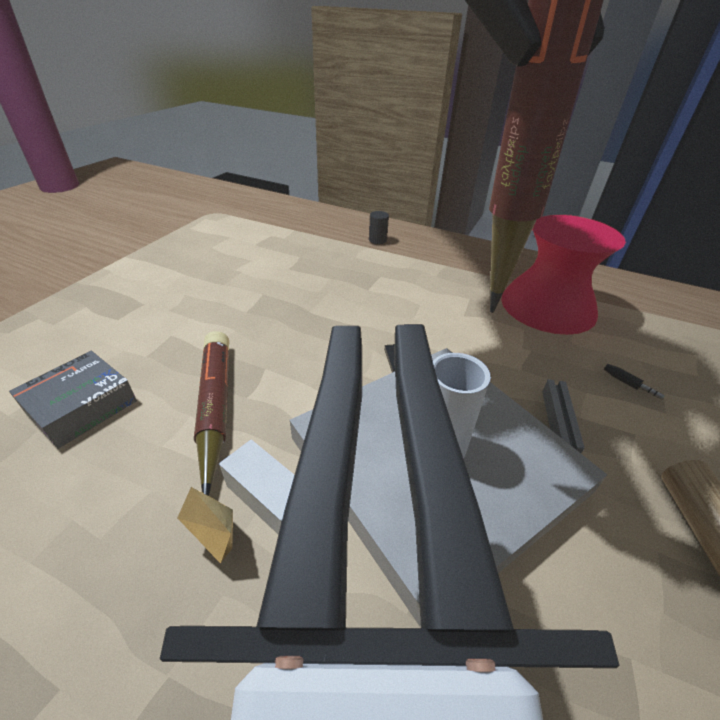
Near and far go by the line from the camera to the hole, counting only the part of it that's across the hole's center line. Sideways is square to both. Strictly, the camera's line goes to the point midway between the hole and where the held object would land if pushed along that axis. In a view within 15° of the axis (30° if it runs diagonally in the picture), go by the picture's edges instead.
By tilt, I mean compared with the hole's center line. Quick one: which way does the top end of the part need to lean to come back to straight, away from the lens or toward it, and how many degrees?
Away from the lens, 2°
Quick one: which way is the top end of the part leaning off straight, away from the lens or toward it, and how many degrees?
Toward the lens, 2°
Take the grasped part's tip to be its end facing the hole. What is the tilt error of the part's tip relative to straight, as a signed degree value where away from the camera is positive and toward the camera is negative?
+2°
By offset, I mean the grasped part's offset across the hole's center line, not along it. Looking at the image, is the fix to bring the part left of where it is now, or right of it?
The fix is to bring it left.
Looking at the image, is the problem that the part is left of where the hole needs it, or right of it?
It's right of it.
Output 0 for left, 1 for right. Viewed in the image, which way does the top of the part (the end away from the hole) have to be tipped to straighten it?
1
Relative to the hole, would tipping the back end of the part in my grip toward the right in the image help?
Yes
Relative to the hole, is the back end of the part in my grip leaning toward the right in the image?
No
